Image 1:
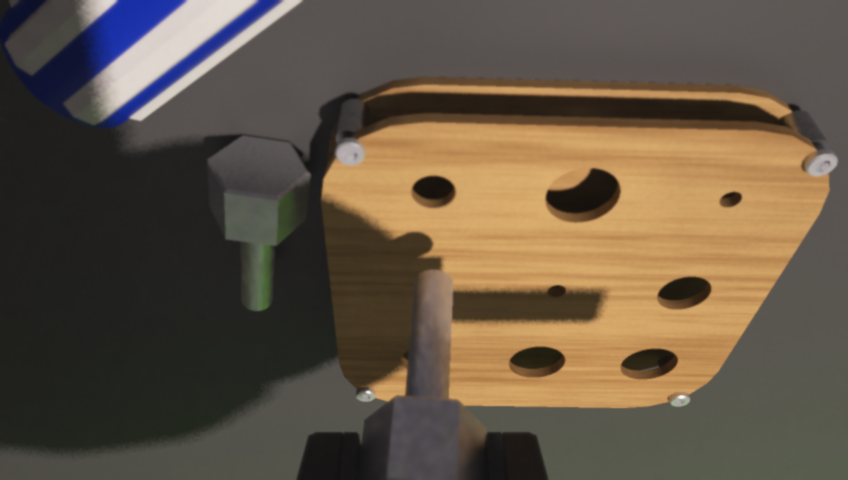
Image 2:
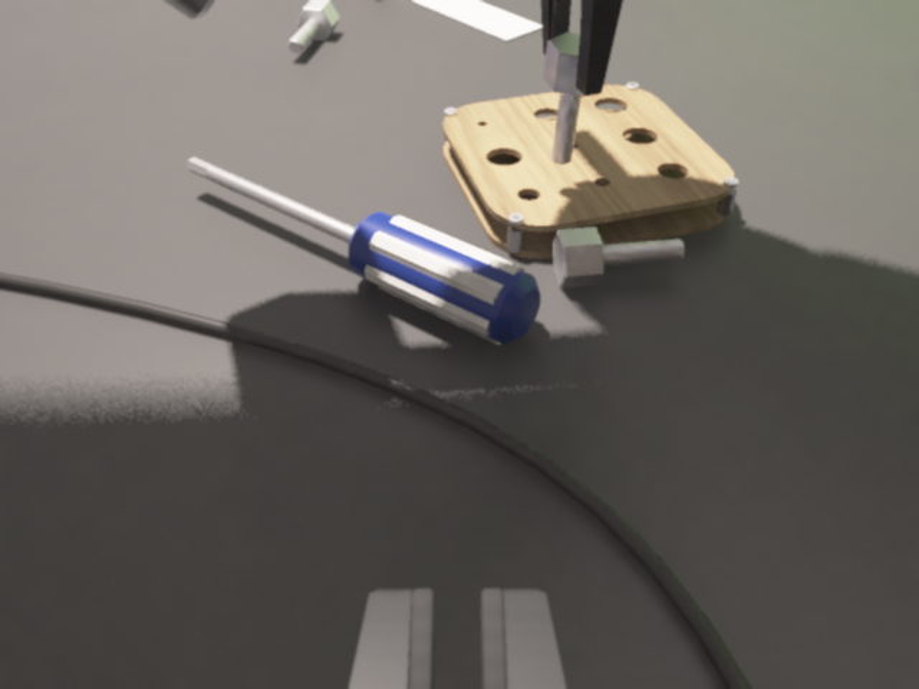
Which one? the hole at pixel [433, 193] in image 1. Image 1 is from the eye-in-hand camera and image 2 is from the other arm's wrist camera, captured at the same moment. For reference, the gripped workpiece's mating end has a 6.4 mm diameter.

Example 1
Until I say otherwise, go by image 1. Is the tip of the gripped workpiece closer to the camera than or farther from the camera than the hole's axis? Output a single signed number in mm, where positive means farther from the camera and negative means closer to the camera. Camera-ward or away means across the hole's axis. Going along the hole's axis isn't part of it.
10.3
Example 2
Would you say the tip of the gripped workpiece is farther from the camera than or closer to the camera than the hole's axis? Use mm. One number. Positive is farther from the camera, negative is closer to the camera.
10.3
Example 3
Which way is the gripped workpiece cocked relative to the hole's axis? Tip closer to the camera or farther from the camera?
Closer
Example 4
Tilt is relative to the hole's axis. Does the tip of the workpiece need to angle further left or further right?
Further left
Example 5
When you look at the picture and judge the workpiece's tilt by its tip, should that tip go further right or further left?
The tip should go further left.
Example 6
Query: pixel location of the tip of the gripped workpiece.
(434, 278)
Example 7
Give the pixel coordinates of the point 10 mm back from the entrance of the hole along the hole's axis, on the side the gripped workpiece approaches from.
(433, 236)
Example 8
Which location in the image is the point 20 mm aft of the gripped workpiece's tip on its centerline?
(427, 385)
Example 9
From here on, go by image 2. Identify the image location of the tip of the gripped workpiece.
(561, 160)
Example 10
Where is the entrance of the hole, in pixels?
(529, 194)
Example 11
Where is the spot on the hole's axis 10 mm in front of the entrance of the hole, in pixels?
(530, 165)
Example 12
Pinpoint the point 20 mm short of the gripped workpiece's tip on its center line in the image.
(569, 101)
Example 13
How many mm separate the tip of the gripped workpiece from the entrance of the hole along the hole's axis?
9.9 mm
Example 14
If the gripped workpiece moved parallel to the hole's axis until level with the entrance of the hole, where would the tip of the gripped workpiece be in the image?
(559, 188)
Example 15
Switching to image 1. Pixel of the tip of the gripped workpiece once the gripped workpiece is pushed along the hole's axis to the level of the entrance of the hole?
(433, 236)
